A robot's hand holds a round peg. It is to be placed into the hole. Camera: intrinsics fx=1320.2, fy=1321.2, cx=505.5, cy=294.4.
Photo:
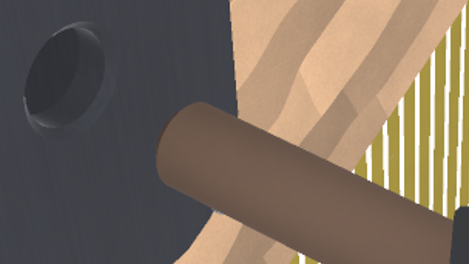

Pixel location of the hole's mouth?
(73, 81)
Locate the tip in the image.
(177, 139)
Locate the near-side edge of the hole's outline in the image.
(39, 65)
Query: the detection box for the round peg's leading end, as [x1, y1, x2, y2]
[155, 111, 197, 167]
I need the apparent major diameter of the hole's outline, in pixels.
106
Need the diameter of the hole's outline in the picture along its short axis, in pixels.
72
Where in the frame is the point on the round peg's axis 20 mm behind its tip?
(297, 198)
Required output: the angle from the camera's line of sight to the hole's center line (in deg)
50
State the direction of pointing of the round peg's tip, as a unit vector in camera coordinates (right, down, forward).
[-0.85, -0.41, 0.34]
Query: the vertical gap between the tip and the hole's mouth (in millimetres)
10.5
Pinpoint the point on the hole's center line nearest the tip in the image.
(135, 112)
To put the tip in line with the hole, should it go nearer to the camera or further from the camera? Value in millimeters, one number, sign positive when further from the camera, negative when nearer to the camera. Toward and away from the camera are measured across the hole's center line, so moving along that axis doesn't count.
-10.3
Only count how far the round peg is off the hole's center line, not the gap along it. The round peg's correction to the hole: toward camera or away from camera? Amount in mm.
Toward camera, 10.3 mm.
